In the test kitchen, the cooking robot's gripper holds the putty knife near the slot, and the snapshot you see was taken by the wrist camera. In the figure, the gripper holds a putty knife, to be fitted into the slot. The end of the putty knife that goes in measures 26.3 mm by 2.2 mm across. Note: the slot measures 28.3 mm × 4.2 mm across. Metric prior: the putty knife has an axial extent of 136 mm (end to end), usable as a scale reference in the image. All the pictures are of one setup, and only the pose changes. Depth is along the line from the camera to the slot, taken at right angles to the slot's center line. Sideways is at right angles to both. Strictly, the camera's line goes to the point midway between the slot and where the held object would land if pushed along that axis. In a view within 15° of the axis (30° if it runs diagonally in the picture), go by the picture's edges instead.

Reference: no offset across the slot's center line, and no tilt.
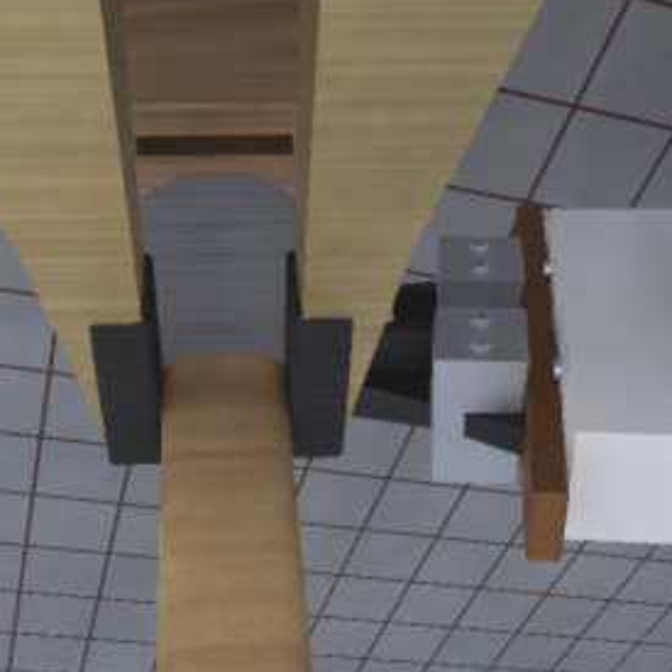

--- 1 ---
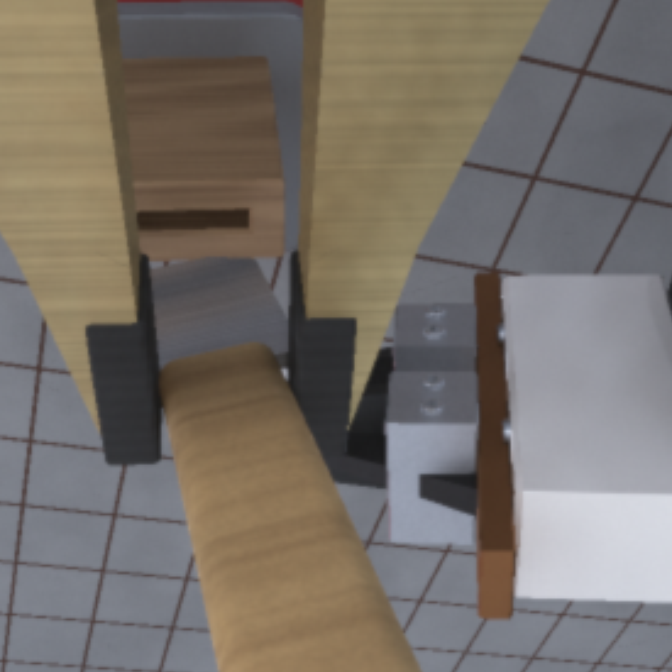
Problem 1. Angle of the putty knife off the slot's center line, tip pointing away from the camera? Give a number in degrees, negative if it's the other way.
16
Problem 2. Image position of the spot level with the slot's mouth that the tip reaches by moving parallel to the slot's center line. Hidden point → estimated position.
(181, 245)
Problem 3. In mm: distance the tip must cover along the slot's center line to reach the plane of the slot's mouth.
6.8 mm

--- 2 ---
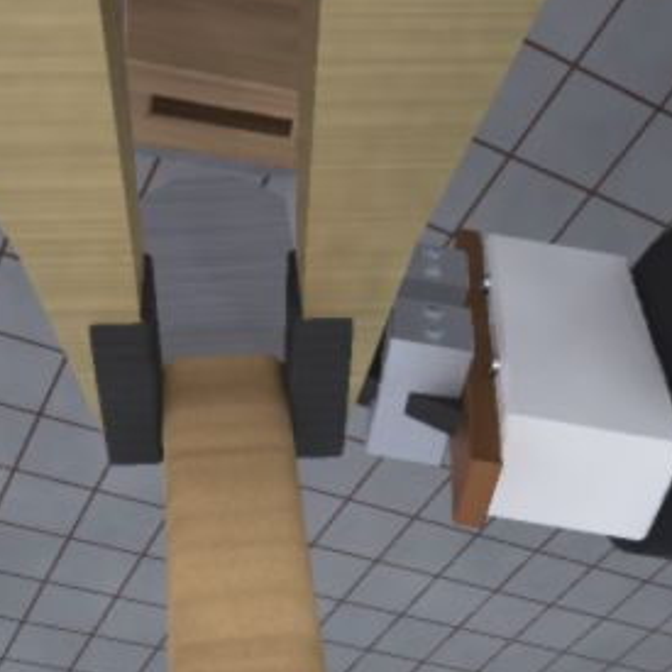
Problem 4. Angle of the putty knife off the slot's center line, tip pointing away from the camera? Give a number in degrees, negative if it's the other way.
0
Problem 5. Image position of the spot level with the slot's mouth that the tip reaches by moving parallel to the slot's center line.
(204, 100)
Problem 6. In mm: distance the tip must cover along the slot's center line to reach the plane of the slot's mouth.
28.1 mm

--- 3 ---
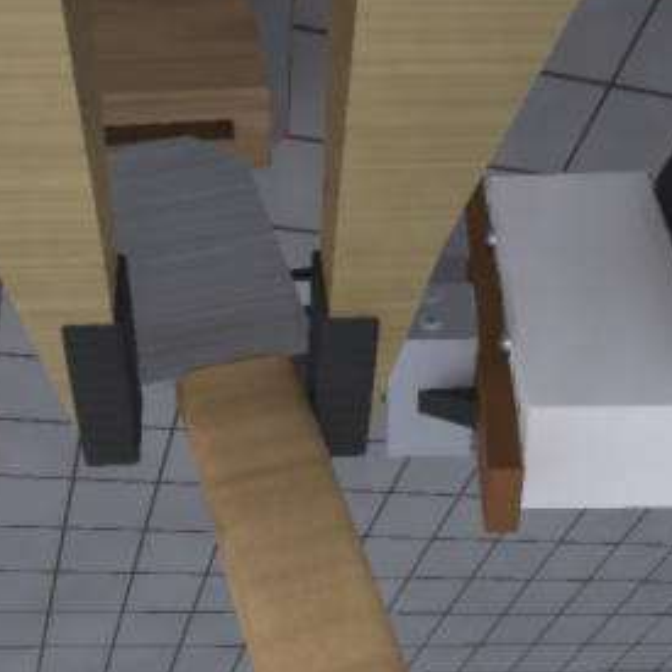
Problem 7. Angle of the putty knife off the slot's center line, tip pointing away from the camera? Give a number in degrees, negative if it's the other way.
-6
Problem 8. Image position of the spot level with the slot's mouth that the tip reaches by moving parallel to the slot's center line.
(153, 104)
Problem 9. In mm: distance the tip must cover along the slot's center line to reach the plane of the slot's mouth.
11.3 mm

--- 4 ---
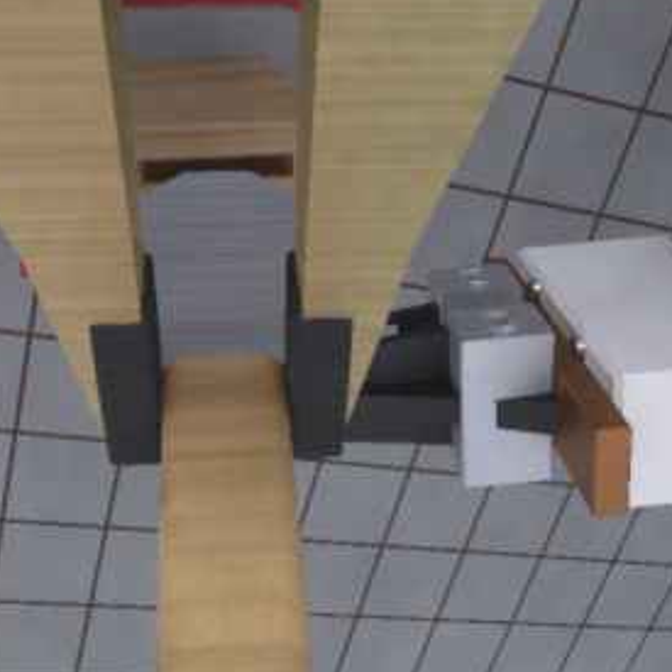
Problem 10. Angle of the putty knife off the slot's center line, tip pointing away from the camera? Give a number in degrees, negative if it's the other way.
-10
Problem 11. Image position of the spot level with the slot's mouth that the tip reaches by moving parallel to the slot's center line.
(208, 157)
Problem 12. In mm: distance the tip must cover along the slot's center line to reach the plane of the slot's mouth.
9.6 mm

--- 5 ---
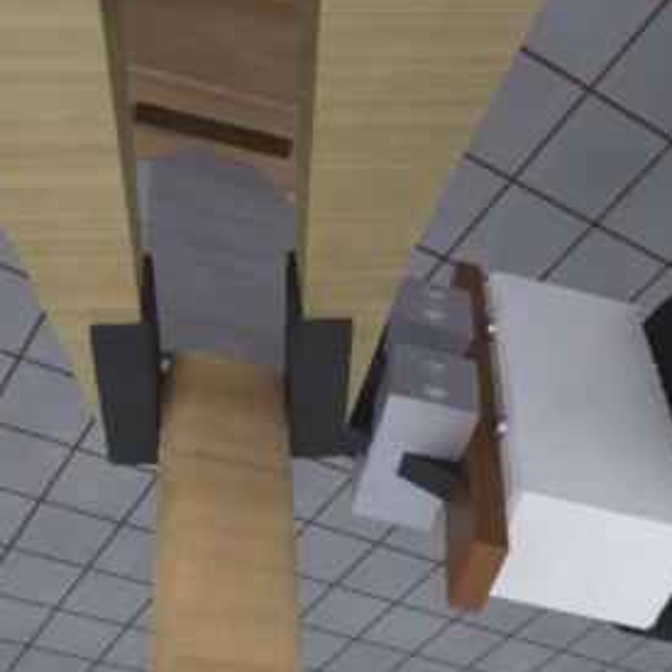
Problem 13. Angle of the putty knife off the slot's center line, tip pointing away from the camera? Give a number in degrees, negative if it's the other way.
-4
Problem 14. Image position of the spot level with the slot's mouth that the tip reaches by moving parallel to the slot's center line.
(223, 144)
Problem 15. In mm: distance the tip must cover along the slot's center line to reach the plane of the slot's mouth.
4.5 mm
